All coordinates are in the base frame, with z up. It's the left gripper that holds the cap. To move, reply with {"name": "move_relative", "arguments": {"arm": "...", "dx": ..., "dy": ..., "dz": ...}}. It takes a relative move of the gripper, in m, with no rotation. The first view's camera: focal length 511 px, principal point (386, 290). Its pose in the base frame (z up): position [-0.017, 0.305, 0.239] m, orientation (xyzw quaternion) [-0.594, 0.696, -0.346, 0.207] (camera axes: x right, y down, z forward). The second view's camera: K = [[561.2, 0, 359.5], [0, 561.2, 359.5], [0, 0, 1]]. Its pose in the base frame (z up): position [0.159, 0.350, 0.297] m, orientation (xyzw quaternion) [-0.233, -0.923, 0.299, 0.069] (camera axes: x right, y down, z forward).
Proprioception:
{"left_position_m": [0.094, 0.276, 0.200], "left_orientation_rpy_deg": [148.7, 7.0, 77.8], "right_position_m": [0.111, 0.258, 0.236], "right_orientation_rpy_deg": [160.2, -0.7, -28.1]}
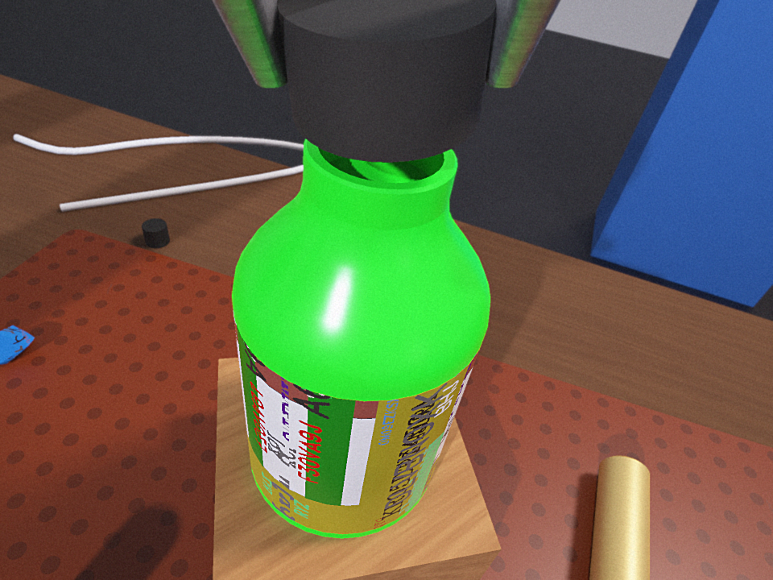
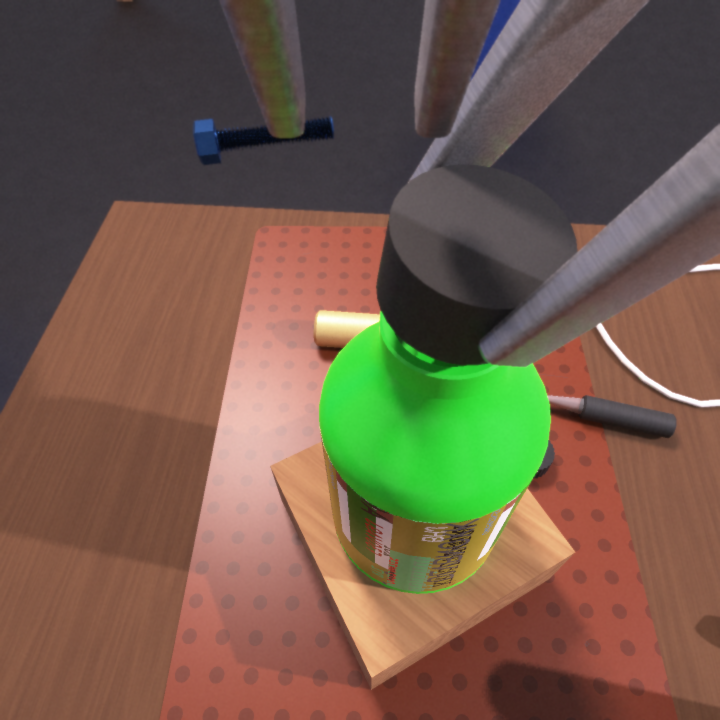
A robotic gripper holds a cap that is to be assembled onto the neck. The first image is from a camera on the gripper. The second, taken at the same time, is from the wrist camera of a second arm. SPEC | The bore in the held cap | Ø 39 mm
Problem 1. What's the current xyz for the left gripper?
[0.094, 0.276, 0.200]
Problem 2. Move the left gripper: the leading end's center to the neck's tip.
{"name": "move_relative", "arguments": {"arm": "left", "dx": 0.001, "dy": 0.000, "dz": -0.010}}
